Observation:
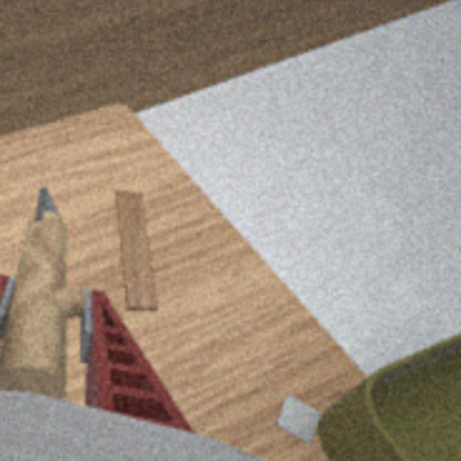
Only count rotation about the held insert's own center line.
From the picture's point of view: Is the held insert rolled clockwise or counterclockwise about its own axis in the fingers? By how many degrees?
counterclockwise, 27°
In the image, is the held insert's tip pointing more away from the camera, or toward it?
away
